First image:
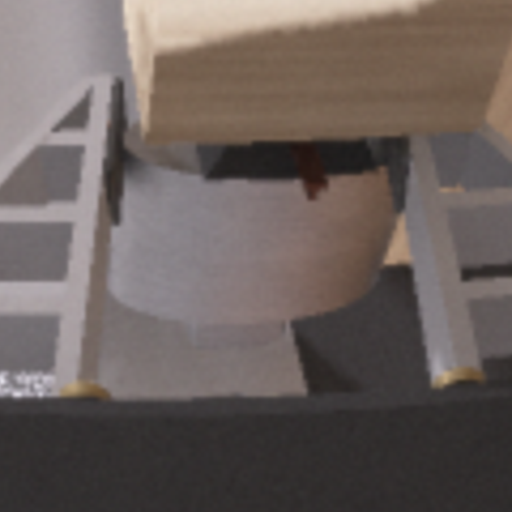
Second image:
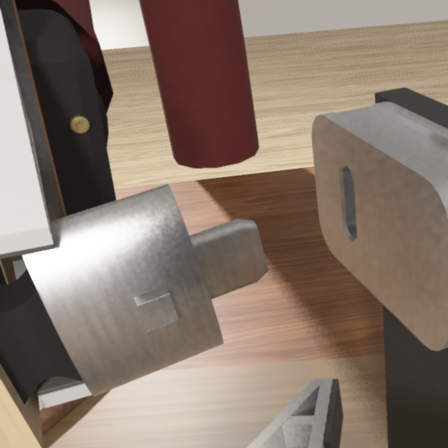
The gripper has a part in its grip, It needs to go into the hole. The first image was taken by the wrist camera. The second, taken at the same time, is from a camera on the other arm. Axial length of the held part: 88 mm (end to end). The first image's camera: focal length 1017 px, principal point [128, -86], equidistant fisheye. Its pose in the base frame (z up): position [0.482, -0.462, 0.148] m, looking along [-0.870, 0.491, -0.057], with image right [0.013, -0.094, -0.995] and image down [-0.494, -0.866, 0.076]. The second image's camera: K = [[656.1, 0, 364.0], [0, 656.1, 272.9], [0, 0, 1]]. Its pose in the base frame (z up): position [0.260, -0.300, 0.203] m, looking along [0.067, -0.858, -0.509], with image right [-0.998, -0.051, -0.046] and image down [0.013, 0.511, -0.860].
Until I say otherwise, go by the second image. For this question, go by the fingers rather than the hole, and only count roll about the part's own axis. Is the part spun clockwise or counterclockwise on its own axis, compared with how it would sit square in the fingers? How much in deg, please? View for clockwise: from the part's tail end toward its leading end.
9 deg counterclockwise
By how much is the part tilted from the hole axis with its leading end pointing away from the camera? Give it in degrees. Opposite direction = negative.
-3
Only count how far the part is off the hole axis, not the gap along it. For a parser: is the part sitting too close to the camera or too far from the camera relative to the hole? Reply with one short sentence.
It is too far from the camera.
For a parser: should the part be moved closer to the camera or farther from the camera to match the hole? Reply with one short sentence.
It should be moved closer to the camera.
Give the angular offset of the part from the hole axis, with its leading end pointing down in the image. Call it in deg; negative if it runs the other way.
-5
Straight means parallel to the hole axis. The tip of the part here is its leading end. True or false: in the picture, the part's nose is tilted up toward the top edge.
True
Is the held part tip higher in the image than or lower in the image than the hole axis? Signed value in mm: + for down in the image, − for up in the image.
4.9
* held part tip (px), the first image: [232, 338]
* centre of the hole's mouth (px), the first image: [200, 415]
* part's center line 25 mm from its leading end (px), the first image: [254, 249]
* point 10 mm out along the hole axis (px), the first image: [201, 389]
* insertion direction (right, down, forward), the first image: [0.04, 0.86, 0.51]
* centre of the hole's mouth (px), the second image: [348, 203]
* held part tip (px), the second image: [260, 246]
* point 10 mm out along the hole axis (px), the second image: [313, 212]
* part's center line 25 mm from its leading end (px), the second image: [164, 281]
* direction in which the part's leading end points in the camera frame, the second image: [0.88, -0.35, 0.31]
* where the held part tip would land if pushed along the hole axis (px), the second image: [349, 222]
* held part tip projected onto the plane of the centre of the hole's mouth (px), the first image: [228, 411]
